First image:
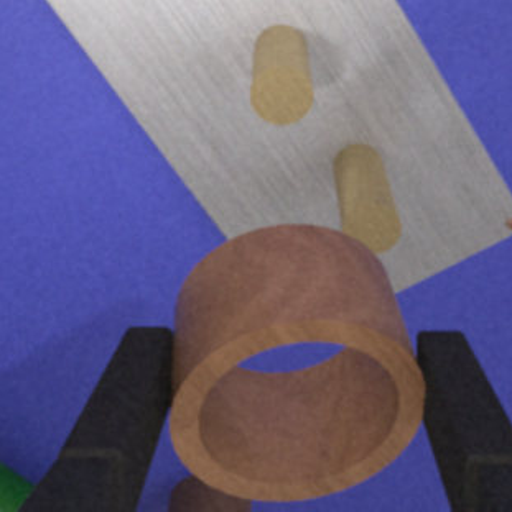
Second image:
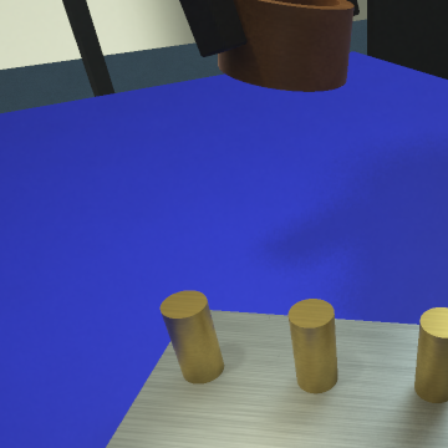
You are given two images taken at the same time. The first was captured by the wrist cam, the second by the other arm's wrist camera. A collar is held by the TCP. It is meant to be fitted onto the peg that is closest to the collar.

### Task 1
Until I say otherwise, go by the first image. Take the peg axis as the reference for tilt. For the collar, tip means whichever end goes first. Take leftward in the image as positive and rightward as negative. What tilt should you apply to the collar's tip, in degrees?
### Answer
-5.7°
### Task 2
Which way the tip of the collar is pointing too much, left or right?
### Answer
It points too much to the left.
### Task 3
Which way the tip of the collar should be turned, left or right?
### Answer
It should be turned to the right.
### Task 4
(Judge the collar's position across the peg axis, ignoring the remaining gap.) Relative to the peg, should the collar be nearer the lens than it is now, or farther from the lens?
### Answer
Farther
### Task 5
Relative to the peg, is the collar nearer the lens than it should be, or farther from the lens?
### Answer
Nearer
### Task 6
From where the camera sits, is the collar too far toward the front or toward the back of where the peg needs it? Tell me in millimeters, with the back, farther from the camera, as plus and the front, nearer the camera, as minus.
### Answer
-1.7 mm
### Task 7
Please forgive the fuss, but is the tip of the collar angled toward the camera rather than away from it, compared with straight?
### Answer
Yes
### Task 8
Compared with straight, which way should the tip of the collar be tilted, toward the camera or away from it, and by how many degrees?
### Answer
Away from the camera, 5.4°
